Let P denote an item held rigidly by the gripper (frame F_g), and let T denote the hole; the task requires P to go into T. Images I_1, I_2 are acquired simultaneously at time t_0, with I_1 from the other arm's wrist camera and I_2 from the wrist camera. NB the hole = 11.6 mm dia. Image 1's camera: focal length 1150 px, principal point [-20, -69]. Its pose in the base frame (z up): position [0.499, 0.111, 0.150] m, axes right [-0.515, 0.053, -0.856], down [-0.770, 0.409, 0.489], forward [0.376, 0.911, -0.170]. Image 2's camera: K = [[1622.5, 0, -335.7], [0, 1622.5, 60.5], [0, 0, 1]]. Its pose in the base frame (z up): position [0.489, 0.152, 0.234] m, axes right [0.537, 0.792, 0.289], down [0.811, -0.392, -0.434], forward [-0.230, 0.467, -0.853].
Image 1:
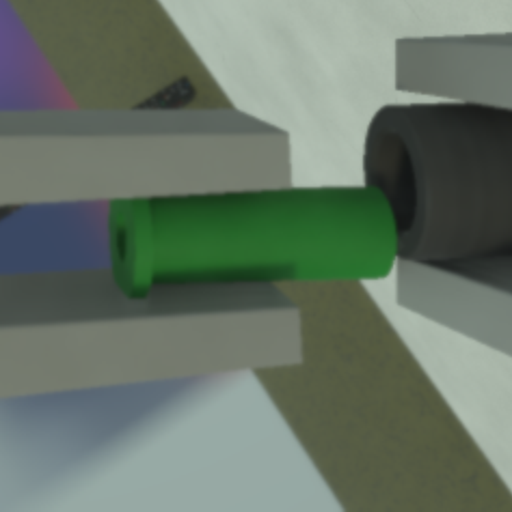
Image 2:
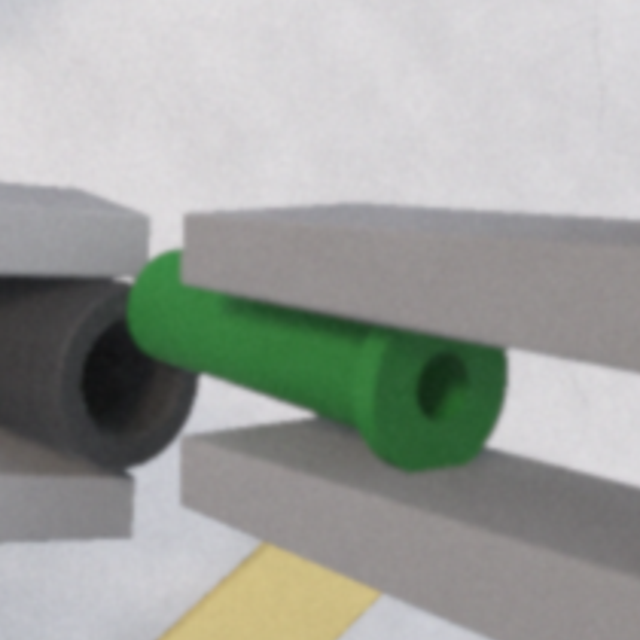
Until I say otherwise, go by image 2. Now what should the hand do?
Tilt the item's tail end 2° up in the image, pivoting on its tip. Move the item 8 mm down in the image and 2 mm closer to the camera. Then guide it straight in.
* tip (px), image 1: [375, 232]
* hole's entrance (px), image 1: [392, 181]
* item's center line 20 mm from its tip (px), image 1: [215, 234]
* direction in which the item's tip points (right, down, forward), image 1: [1.00, 0.01, 0.10]
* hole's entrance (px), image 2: [132, 378]
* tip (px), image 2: [173, 304]
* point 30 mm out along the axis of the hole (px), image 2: [388, 458]
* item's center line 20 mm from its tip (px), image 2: [331, 352]
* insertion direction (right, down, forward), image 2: [-0.42, -0.04, 0.91]
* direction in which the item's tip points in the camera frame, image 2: [-0.40, -0.07, 0.92]
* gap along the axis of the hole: 0 mm
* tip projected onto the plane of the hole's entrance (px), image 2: [170, 303]
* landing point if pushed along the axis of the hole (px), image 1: [378, 231]
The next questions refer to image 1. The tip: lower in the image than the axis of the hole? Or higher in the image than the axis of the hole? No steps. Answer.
lower
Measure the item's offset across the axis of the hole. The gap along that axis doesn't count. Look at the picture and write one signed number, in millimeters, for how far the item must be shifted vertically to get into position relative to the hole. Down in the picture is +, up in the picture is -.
-6 mm
